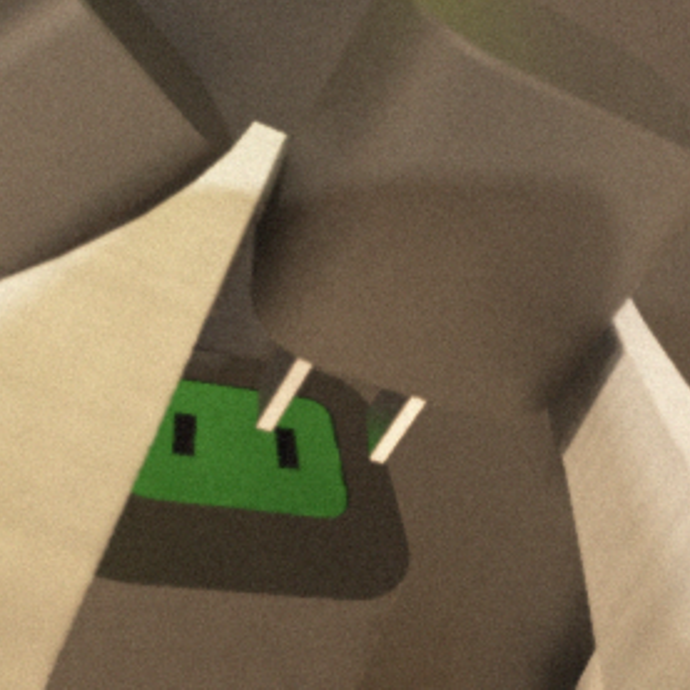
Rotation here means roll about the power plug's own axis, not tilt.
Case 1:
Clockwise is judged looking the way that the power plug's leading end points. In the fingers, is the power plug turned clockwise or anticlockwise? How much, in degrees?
11° anticlockwise
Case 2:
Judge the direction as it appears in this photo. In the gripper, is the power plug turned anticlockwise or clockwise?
Anticlockwise
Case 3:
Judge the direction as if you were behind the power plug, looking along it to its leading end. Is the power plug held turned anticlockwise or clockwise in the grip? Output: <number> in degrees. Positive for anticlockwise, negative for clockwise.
11
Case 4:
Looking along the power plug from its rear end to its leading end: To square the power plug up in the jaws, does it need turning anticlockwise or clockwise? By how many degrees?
11° clockwise
